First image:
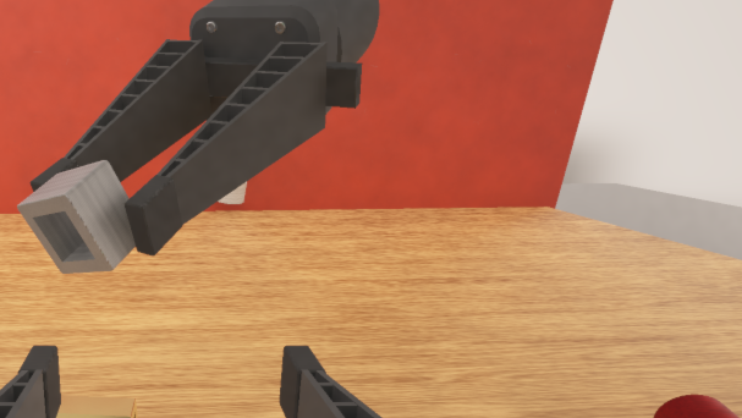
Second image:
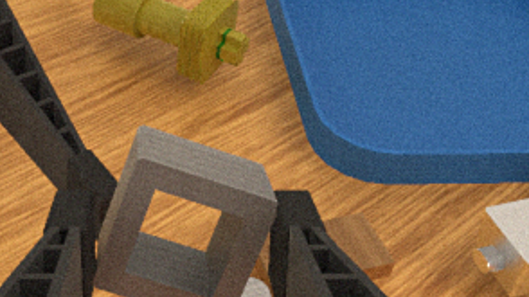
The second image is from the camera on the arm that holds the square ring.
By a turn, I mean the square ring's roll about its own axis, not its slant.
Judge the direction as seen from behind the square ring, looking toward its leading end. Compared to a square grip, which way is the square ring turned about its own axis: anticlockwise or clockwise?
clockwise
